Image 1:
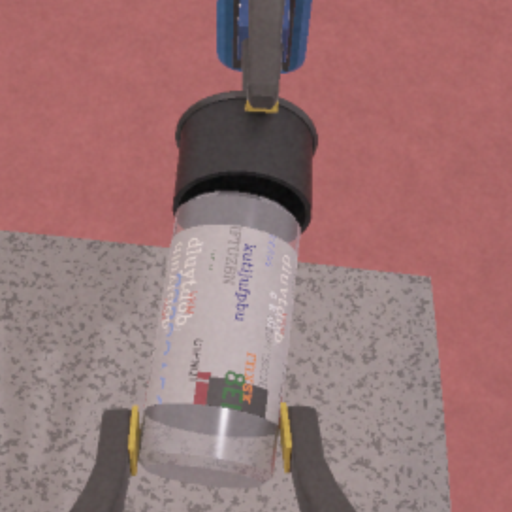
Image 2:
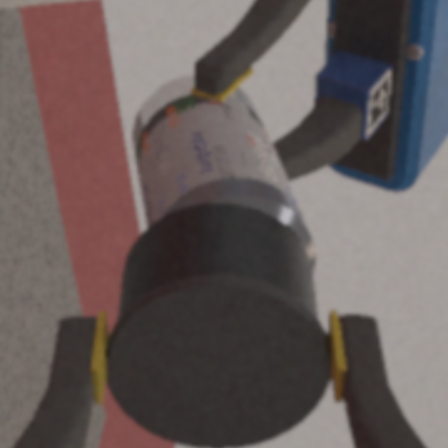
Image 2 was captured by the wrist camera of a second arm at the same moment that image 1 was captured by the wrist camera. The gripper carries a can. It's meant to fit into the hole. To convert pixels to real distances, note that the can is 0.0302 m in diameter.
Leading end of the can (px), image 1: (238, 217)
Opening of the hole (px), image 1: (242, 213)
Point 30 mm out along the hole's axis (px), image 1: (235, 321)
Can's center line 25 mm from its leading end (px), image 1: (225, 314)
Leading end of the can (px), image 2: (238, 273)
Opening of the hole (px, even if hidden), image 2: (217, 283)
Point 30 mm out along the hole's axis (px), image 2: (217, 195)
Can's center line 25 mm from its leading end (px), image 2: (219, 208)
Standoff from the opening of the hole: 3.9 mm
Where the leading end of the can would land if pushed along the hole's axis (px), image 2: (238, 285)
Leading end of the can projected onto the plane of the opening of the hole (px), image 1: (239, 204)
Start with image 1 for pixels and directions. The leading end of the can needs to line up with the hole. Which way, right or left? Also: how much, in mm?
Right, 0.7 mm
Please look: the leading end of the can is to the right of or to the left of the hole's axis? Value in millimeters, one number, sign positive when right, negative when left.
-0.7
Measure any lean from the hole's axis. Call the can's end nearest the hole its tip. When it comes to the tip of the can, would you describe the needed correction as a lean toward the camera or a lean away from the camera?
Away
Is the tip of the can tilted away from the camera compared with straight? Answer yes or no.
no
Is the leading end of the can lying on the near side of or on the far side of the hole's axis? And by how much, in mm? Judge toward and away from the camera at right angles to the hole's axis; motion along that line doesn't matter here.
Near side, 3.8 mm
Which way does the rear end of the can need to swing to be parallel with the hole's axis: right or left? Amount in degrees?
Right, 3.8°
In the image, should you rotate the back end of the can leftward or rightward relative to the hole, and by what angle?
Rightward, 3.8°
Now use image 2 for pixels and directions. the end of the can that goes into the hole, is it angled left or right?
right
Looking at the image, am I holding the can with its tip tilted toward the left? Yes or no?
No
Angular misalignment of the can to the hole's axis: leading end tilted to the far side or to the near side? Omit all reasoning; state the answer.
Near side
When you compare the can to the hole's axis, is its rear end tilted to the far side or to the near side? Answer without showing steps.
Far side
